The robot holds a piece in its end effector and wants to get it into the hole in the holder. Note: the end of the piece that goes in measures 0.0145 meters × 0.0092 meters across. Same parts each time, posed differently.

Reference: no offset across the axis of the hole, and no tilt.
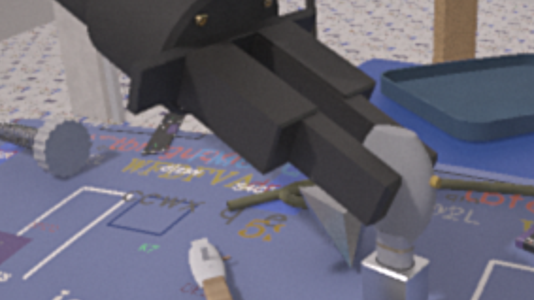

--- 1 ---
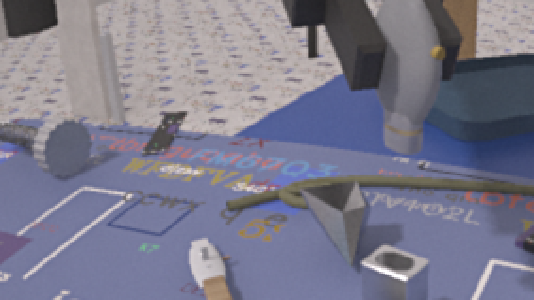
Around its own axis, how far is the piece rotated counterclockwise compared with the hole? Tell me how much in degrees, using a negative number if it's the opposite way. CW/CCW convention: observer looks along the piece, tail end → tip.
-16
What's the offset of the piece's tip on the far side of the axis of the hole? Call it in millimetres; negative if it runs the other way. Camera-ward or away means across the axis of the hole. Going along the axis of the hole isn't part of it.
4
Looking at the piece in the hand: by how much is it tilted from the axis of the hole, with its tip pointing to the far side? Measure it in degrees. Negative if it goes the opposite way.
0
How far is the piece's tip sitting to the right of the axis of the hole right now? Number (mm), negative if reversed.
3
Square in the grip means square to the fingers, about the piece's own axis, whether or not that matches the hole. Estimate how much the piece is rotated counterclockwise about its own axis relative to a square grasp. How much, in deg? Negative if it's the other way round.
20
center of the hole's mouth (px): (395, 261)
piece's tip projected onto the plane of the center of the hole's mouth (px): (402, 255)

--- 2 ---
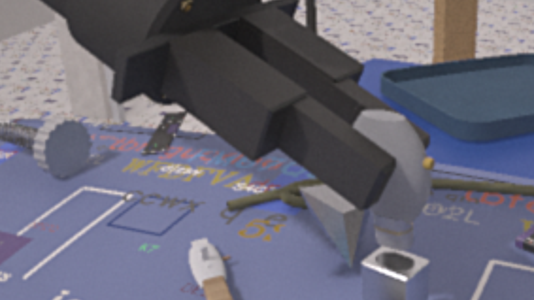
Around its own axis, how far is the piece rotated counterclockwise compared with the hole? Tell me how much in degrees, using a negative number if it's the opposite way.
3
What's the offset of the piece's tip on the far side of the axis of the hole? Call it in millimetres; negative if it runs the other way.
3
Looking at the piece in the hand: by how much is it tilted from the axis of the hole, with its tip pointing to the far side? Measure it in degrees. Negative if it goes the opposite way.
5
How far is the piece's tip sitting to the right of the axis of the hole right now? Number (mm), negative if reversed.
0
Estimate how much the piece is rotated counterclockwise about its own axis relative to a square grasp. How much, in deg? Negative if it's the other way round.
0
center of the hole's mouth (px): (395, 261)
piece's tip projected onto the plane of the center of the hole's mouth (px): (395, 257)
